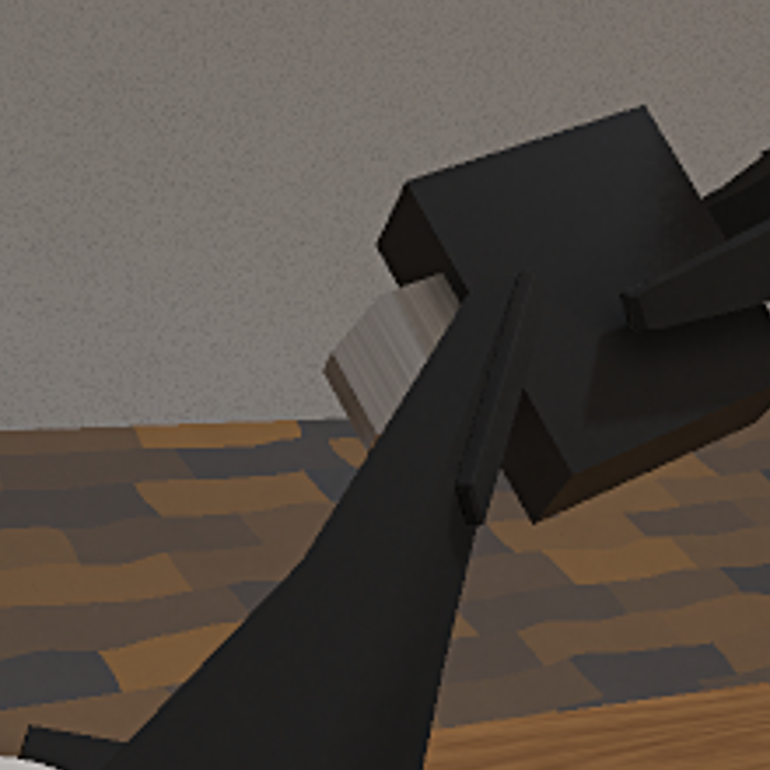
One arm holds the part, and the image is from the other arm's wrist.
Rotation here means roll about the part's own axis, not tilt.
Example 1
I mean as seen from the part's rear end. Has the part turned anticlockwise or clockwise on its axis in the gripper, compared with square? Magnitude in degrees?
Clockwise, 27.5°
